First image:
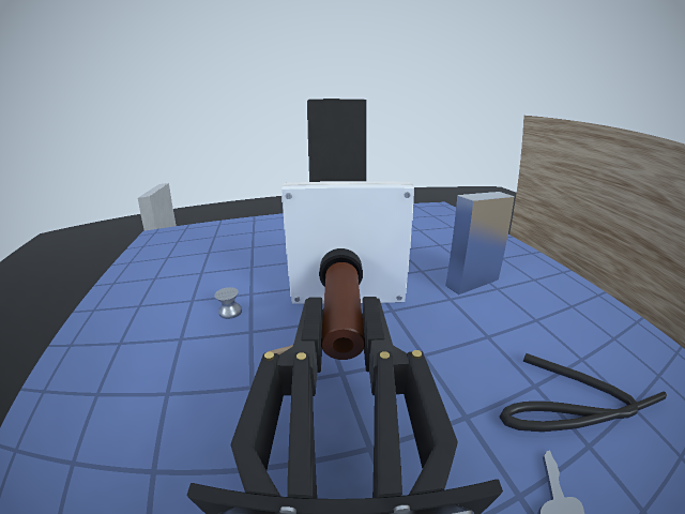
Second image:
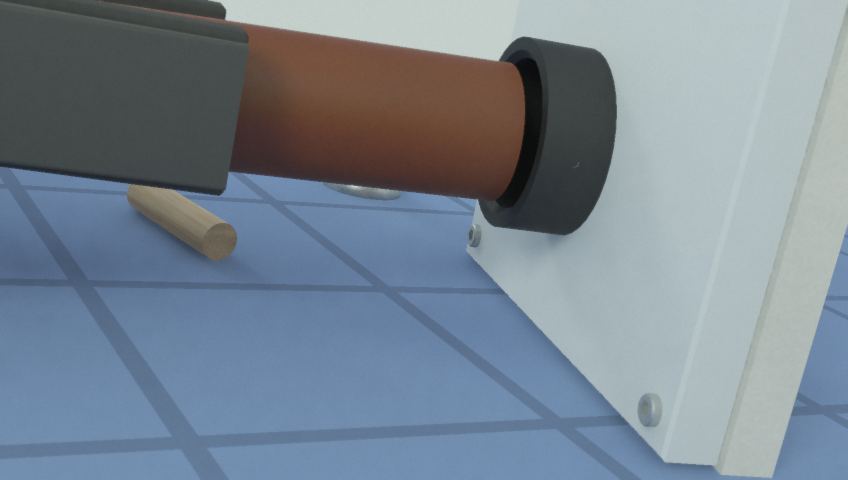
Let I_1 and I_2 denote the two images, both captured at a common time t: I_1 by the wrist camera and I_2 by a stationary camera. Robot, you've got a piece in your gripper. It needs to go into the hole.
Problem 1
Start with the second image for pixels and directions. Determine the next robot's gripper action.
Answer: It's lined up and straight, so guide it straight in.
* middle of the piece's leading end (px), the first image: x=341, y=276
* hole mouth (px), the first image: x=341, y=274
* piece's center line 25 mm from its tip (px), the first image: x=342, y=294
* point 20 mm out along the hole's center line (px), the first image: x=341, y=288
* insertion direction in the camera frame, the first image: [-0.01, -0.42, 0.91]
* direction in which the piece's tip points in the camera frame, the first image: [-0.01, -0.43, 0.90]
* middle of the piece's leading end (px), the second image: x=497, y=132
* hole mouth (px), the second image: x=508, y=132
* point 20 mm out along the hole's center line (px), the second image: x=400, y=115
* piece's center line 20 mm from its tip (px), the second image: x=387, y=117
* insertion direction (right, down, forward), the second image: [0.95, 0.11, 0.29]
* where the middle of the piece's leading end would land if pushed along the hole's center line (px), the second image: x=509, y=133
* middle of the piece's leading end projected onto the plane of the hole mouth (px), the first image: x=341, y=275

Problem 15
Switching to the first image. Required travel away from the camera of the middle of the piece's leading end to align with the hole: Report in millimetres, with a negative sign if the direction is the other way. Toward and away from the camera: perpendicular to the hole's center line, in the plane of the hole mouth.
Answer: -0.2
